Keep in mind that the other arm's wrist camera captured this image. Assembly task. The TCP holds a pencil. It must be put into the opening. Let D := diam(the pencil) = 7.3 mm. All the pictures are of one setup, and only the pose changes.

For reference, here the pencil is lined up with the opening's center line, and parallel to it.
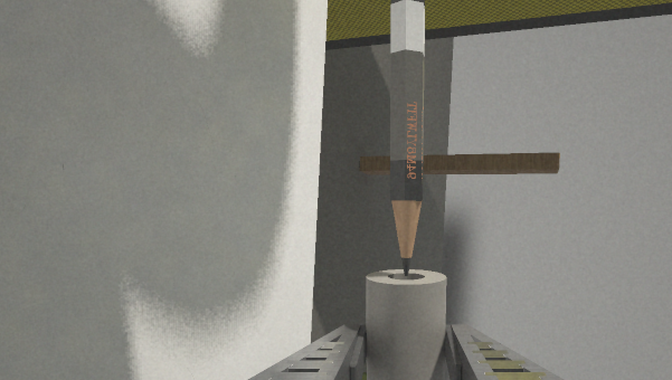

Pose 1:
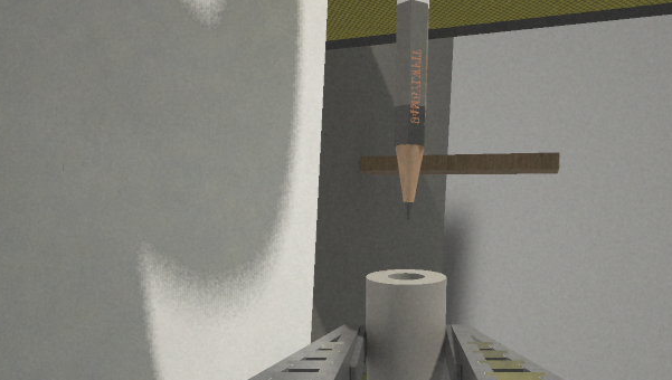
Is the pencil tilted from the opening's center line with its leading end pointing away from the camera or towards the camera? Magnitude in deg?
Towards, 2 deg
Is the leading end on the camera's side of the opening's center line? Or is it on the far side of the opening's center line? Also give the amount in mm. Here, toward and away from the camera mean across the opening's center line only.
Far side, 4.4 mm
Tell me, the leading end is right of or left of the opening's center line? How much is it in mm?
Right, 0.3 mm
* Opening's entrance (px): (406, 276)

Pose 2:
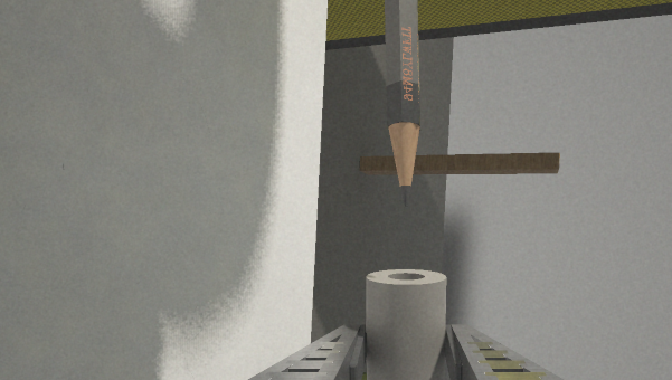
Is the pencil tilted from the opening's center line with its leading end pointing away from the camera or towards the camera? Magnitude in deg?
Towards, 10 deg
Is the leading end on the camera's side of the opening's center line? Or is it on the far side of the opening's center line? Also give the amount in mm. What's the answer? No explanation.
Camera's side, 3.7 mm
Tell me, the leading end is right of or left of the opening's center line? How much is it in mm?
Left, 0.2 mm
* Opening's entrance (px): (406, 276)

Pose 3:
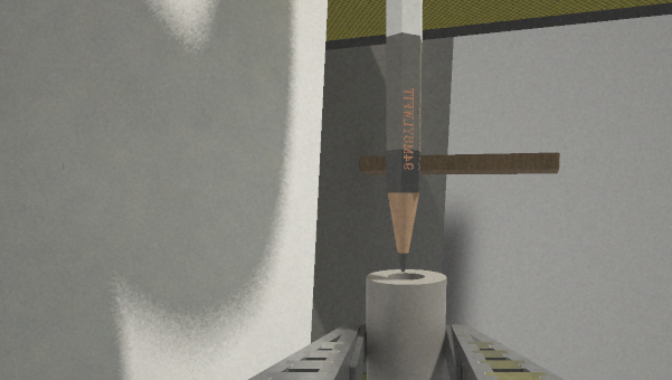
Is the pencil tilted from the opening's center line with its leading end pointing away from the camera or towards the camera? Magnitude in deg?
0 deg
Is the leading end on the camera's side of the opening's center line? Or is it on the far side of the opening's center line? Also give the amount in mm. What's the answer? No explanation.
Camera's side, 4.0 mm
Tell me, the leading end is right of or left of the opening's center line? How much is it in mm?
Left, 0.7 mm
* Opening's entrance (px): (406, 276)

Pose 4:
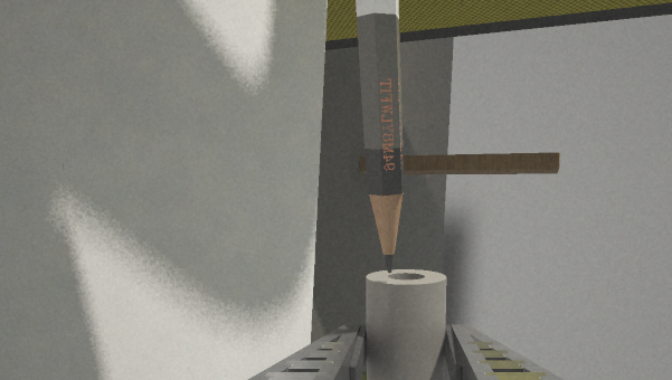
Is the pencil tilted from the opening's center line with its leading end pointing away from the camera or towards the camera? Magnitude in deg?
Away, 11 deg
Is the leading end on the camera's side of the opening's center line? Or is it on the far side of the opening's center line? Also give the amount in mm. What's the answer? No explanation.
Camera's side, 6.5 mm
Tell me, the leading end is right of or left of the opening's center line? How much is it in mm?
Left, 3.4 mm
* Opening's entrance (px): (406, 276)

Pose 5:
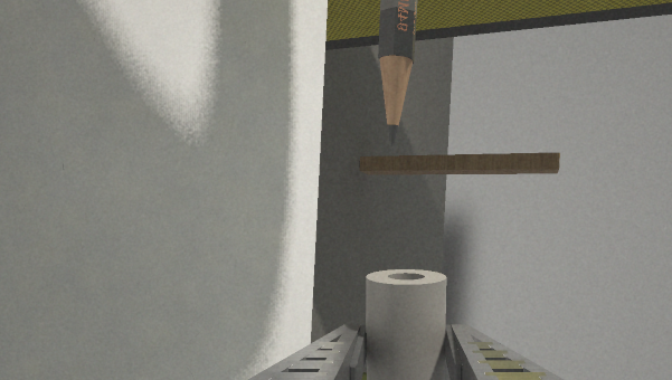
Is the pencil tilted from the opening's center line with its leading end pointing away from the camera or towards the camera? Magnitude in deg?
Away, 2 deg
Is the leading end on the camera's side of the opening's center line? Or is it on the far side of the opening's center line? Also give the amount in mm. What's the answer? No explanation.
Camera's side, 3.3 mm
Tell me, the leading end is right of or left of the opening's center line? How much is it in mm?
Left, 3.1 mm
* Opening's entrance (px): (406, 276)

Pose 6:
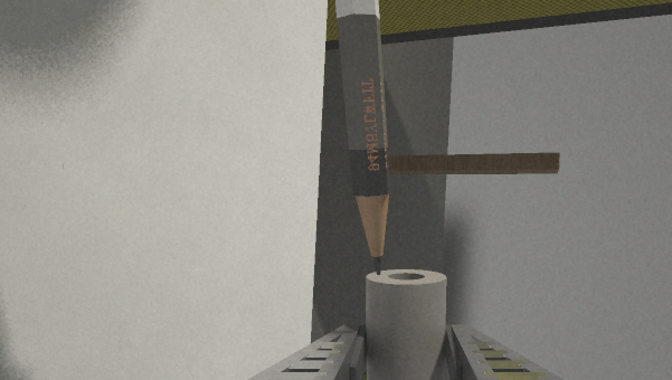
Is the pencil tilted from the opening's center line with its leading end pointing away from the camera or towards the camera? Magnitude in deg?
Away, 9 deg
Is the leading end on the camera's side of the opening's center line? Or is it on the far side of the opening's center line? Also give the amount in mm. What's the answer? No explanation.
Camera's side, 7.3 mm
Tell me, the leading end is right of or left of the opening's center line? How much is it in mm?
Left, 5.7 mm
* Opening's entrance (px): (406, 276)

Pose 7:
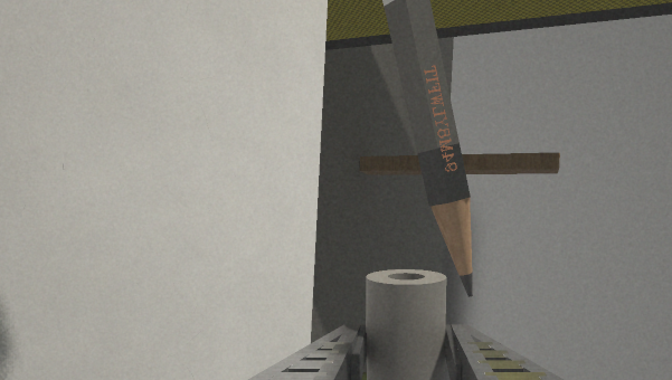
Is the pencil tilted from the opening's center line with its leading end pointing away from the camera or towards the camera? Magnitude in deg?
Away, 4 deg
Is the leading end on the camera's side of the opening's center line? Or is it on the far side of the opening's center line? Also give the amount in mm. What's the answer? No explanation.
Camera's side, 20.5 mm
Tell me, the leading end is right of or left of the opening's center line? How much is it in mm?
Right, 11.9 mm
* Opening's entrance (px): (406, 276)
